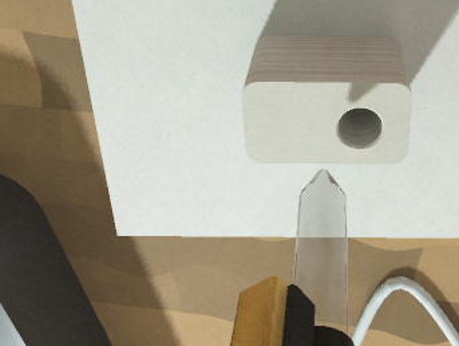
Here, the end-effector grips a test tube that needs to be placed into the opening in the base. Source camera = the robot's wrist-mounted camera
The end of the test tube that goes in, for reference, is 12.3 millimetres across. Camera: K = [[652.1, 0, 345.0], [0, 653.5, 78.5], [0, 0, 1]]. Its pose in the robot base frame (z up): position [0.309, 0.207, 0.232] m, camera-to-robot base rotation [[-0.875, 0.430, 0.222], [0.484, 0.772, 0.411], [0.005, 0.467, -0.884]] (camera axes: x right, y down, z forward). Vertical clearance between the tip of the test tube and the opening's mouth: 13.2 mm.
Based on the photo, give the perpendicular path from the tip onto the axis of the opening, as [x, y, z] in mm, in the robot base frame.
[-12.1, -0.4, 0.0]
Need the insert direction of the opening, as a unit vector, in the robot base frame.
[0.00, 0.00, -1.00]
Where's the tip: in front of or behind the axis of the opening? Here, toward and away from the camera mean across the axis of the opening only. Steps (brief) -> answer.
Tip at (323, 173), opening at (360, 128)
Gap along the axis ≈ 13.2 mm
Pushed straight in, it lands at (324, 146)
Its miss has a component of 18.1 px away from the viewer
Scale that way ≈ 2.9 px/mm
Offset = 18.1 / 2.9 = 6.2 mm
So: Behind
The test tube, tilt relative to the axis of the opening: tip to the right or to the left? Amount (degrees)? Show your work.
Tip at (323, 173)
50 mm back along its center line: (319, 324)
If it were straight, that would be at (317, 317)
The difference has a component of 1.6 px to the right
At about 4.81 px/mm, that's 1.6 / 4.81 = 0.3 mm
Its tail end leans asin(0.3 / 50) = 0° that way
So: 0 deg
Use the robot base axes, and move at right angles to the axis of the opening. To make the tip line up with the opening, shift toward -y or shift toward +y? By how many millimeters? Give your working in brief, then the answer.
Move to the right ≈ 10.4 mm, along [-0.87, 0.49, 0.00]
Move away from the viewer ≈ -6.2 mm, along [0.49, 0.87, 0.00]
y: 10.4 × 0.49 + -6.2 × 0.87 = -0.3 mm
So: -y, 0.3 mm
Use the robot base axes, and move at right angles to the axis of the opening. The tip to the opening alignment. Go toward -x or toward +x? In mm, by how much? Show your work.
Move to the right ≈ 10.4 mm, along [-0.87, 0.49, 0.00]
Move away from the viewer ≈ -6.2 mm, along [0.49, 0.87, 0.00]
x: 10.4 × -0.87 + -6.2 × 0.49 = -12.1 mm
So: -x, 12.1 mm
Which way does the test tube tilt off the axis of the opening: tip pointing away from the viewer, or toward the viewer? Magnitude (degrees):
Toward, 2 deg
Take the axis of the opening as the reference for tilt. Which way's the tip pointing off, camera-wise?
Toward the camera.
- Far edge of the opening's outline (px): (359, 146)
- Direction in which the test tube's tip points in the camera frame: [-0.01, -0.50, 0.86]
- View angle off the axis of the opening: 32 deg
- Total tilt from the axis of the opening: 2 deg
